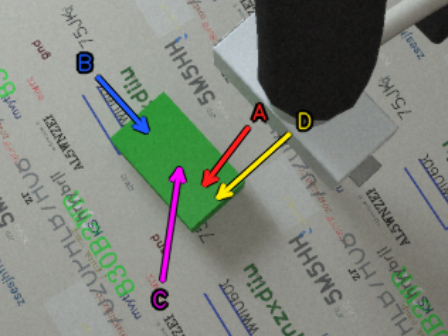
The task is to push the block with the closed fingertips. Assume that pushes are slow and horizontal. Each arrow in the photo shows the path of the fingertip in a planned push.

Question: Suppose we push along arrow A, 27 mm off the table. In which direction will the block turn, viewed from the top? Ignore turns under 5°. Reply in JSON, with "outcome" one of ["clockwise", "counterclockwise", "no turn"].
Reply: {"outcome": "clockwise"}
